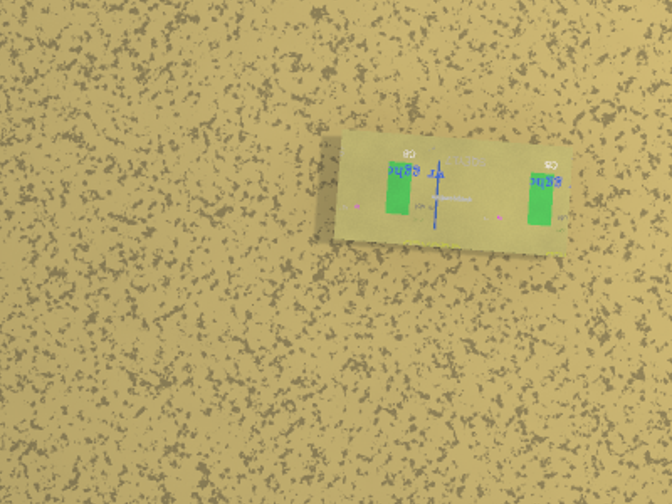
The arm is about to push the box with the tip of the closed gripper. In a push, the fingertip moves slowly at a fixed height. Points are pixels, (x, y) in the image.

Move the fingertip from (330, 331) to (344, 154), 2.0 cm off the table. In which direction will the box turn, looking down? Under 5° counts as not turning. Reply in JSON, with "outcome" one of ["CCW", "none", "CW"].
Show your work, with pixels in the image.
In the image, it goes mostly up.
The center of mass is at (449, 194).
The push's line passes left of the center of mass.
Pushing up, left of the center of mass, turns it clockwise.
Answer: {"outcome": "CW"}
